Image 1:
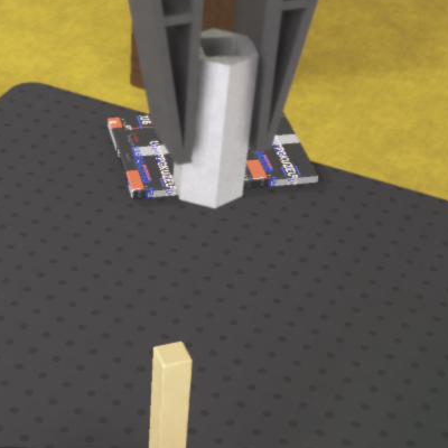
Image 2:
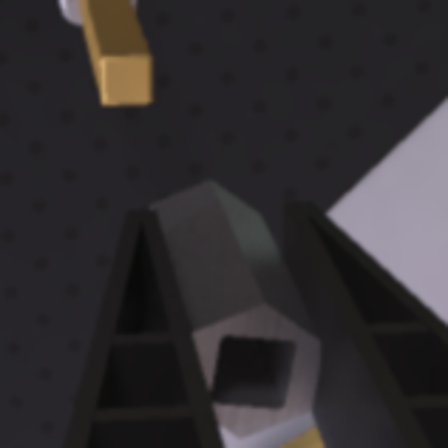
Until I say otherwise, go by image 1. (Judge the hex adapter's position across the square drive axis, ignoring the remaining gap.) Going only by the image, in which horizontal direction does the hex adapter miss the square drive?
Rightward
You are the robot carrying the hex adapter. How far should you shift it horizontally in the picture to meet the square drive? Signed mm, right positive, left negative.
-4 mm
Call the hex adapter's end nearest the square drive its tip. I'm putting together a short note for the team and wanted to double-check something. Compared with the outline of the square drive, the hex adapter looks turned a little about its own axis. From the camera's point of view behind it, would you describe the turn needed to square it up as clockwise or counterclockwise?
Counterclockwise
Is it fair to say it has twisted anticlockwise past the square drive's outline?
No
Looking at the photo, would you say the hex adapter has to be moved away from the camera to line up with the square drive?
Yes
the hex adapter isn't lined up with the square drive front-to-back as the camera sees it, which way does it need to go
back, away from the camera
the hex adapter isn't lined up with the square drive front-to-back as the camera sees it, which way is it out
forward, toward the camera
